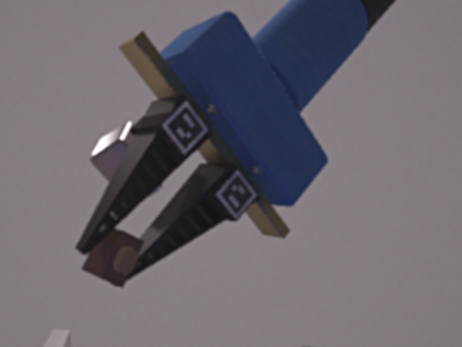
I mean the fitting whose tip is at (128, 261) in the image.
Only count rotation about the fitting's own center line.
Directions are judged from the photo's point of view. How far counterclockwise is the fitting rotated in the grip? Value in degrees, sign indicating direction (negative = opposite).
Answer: 19
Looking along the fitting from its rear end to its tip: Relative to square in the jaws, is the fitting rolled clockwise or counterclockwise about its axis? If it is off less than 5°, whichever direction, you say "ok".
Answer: Clockwise
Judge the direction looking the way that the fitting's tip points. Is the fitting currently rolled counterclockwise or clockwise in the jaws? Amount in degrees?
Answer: Clockwise, 19°
